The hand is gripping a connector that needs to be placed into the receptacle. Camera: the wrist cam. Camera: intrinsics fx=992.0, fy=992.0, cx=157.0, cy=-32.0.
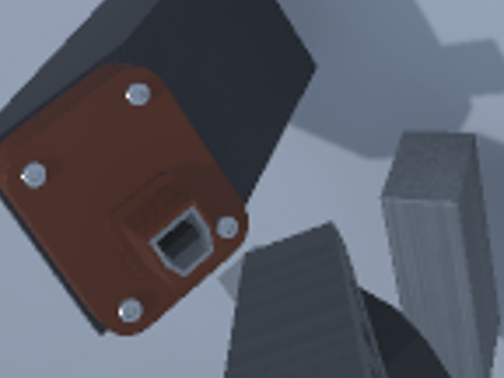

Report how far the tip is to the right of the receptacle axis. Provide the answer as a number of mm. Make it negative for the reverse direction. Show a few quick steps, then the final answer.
Tip at (249, 278), receptacle at (185, 243)
Gap along the axis ≈ 24.9 mm
Pushed straight in, it lands at (186, 238)
Its miss has a component of 1.2 px to the right
Scale that way ≈ 5.32 px/mm
Offset = 1.2 / 5.32 = 0.2 mm
=> 0.2

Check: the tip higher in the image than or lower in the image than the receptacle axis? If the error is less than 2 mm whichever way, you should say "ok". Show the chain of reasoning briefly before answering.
Tip at (249, 278), receptacle at (185, 243)
Gap along the axis ≈ 24.9 mm
Pushed straight in, it lands at (186, 238)
Its miss has a component of 5.3 px toward the top of the picture
Scale that way ≈ 5.73 px/mm
Offset = 5.3 / 5.73 = 0.9 mm
=> ok

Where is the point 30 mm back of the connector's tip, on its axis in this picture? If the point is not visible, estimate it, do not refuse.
(353, 350)

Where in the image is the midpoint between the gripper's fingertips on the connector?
(323, 300)

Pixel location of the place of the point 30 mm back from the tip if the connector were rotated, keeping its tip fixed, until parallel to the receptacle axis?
(356, 347)
